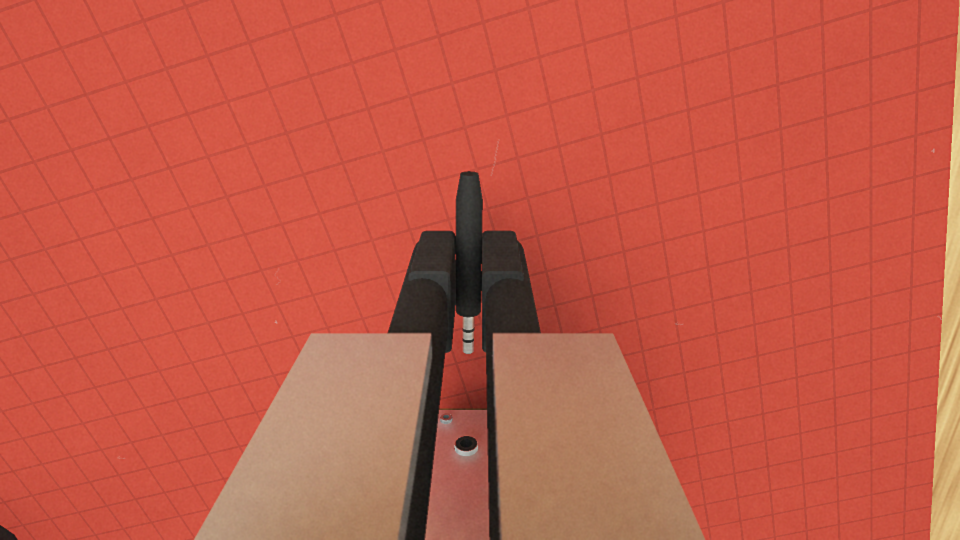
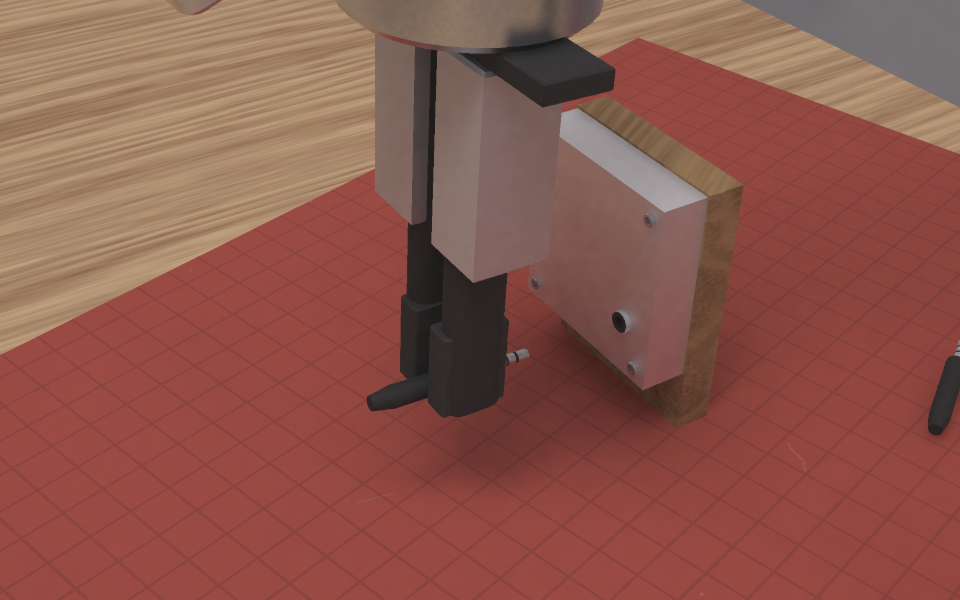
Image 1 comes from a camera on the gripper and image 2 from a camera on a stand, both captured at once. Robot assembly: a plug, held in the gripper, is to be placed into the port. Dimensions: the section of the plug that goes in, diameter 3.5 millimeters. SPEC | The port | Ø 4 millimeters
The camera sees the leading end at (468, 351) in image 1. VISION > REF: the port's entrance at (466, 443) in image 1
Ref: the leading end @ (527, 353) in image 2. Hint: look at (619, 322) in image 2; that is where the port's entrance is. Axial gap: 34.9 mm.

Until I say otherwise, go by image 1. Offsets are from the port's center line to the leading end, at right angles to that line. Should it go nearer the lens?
No
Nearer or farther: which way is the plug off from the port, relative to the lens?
Nearer
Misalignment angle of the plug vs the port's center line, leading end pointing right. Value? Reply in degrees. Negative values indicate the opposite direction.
-1
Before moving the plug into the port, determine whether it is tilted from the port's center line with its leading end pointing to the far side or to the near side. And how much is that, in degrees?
3° to the far side
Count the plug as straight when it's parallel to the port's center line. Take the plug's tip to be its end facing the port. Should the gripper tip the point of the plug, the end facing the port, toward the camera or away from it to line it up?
Toward the camera
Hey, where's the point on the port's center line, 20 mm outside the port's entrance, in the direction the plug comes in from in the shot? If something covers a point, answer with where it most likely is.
(465, 391)
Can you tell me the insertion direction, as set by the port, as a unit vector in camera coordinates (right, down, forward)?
[0.00, 0.93, 0.38]
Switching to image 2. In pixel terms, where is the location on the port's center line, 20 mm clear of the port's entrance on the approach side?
(568, 341)
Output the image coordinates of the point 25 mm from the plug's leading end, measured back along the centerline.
(457, 375)
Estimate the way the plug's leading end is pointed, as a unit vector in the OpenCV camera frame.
[0.85, -0.24, 0.46]
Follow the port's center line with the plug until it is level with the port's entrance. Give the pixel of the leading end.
(617, 319)
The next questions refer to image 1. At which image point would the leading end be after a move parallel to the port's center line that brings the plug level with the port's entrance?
(469, 444)
